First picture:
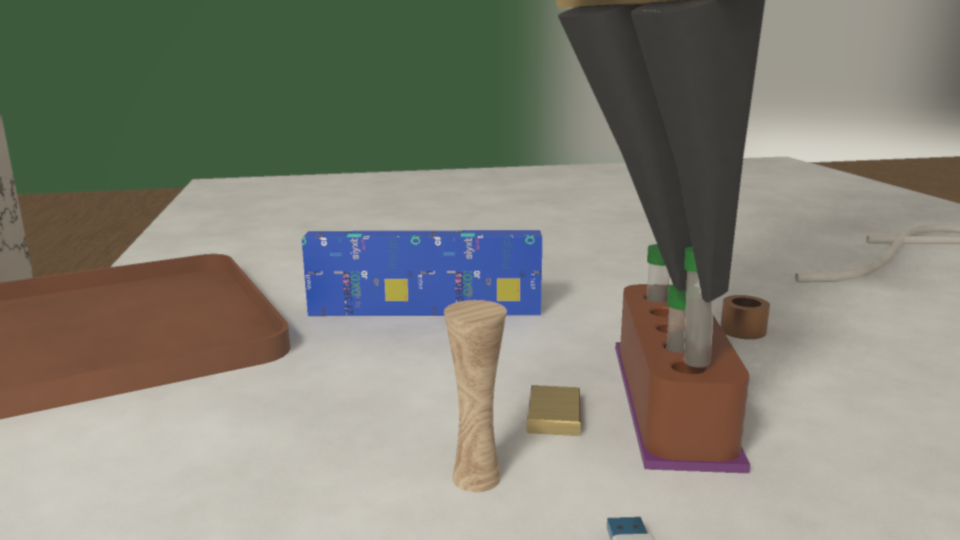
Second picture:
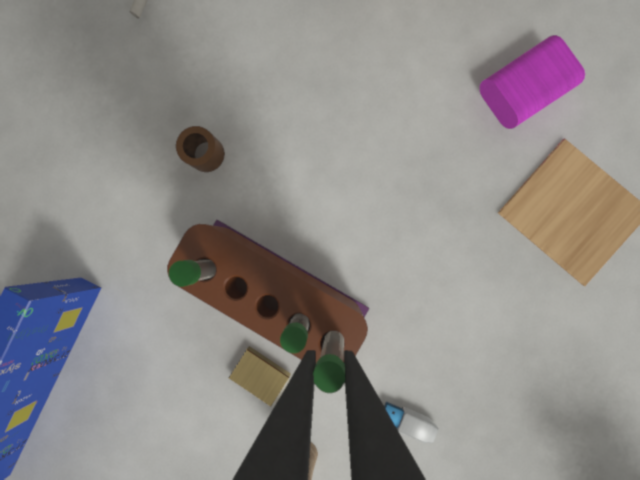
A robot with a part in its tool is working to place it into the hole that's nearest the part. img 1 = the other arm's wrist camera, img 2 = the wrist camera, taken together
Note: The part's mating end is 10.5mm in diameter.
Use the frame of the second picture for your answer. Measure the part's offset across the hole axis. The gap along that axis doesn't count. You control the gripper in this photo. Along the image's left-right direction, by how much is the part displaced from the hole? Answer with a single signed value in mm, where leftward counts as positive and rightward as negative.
-2 mm
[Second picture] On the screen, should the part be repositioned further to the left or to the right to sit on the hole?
It should be repositioned further to the left.
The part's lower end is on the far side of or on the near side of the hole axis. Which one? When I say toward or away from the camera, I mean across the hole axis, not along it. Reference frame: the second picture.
near side
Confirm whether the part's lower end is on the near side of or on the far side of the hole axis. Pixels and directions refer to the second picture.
near side
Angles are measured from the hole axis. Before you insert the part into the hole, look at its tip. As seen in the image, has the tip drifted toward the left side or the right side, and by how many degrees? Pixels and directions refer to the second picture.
The right side, 3 degrees
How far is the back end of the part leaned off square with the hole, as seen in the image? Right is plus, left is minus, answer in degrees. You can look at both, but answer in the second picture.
-3°
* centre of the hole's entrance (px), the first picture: (688, 366)
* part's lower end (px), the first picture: (697, 363)
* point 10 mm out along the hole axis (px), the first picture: (690, 343)
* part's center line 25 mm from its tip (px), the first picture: (699, 303)
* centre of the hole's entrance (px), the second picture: (331, 344)
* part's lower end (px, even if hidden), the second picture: (334, 339)
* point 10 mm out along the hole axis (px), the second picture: (331, 350)
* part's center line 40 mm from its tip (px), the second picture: (330, 370)
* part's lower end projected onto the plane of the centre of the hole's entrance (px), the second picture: (334, 339)
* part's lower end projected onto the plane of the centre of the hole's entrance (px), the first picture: (696, 366)
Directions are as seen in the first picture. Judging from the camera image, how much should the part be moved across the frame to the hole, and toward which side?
3 mm toward the left
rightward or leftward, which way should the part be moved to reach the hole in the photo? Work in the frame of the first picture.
leftward
